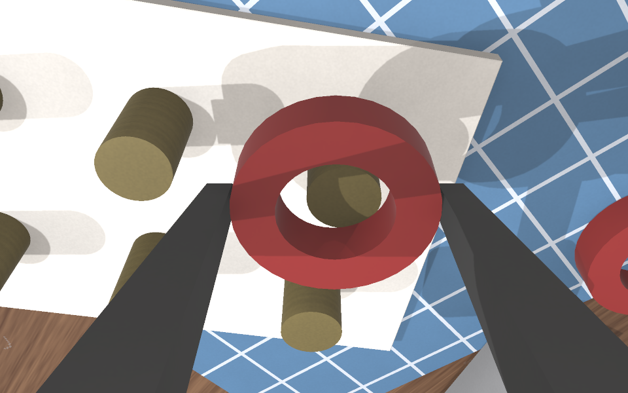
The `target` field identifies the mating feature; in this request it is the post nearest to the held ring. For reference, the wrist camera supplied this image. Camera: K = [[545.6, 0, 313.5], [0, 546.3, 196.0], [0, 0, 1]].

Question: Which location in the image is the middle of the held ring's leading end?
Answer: (334,184)
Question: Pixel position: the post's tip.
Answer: (343,199)
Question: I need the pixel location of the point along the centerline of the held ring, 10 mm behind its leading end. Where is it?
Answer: (335,209)
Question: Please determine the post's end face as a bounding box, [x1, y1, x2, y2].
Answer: [306, 167, 381, 227]
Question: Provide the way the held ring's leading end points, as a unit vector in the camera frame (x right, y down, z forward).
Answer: [0.01, -0.60, 0.80]
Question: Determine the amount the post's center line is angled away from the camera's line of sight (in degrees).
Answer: 37
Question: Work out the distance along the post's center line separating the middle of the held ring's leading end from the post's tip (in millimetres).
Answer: 2
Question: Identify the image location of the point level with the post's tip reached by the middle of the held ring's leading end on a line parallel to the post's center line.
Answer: (334,179)
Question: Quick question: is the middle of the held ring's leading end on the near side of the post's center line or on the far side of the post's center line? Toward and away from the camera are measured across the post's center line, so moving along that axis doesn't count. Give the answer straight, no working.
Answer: near side
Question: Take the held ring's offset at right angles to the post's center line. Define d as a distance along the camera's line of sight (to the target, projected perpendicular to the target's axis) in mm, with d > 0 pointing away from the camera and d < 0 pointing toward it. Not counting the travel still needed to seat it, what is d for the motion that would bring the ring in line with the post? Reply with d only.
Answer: 6
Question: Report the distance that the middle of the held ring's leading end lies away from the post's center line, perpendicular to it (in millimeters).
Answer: 7
